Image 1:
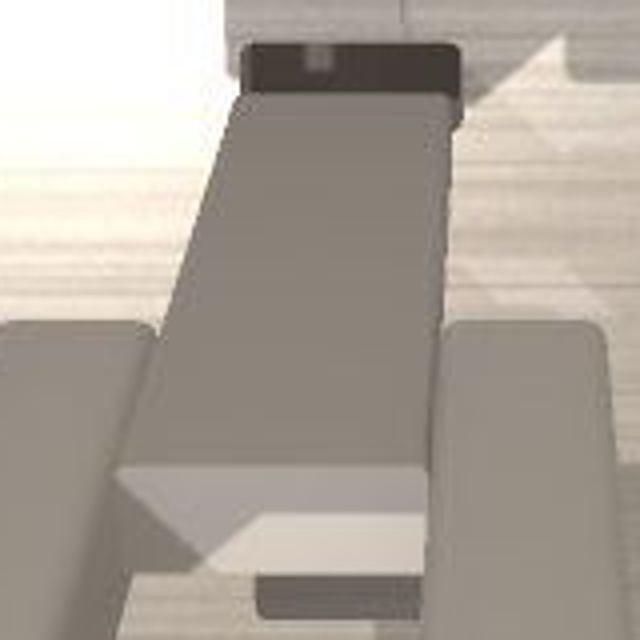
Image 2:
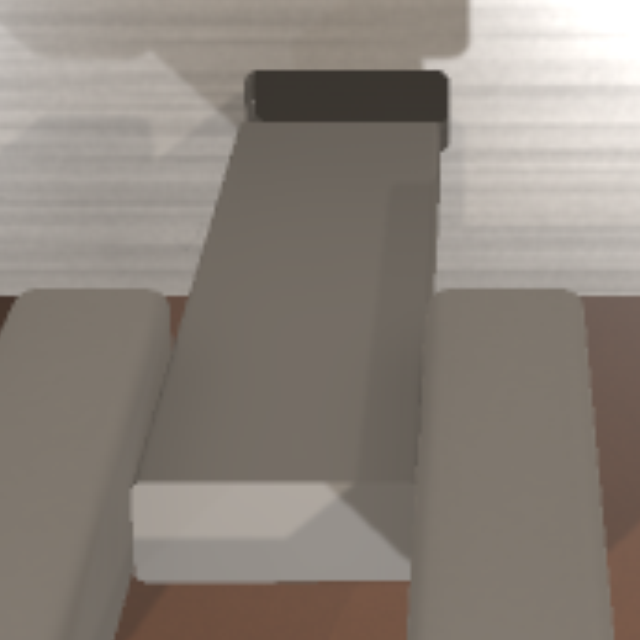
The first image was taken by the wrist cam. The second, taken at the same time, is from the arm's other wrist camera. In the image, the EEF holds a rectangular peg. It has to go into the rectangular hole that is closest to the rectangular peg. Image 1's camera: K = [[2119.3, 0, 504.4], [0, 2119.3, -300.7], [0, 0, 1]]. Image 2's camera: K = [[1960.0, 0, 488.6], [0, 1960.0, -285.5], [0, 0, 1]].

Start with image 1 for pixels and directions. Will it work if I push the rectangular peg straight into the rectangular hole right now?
Yes. It's lined up and straight, so slide it straight in.
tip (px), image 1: (343, 134)
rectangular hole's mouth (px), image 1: (351, 88)
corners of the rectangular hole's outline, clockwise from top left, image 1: (239, 42), (462, 42), (463, 133), (241, 133)
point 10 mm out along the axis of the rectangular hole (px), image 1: (341, 143)
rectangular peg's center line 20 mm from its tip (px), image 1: (318, 267)
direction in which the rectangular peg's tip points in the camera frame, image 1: [0.00, -0.21, 0.98]
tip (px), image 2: (339, 158)
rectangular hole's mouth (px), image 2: (347, 111)
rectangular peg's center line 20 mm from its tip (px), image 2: (317, 286)
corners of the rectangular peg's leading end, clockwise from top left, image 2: (238, 121), (439, 121), (440, 194), (240, 194)
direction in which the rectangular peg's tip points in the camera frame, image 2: [0.00, -0.21, 0.98]
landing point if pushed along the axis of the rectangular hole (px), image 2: (347, 112)
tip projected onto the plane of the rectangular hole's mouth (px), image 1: (351, 87)
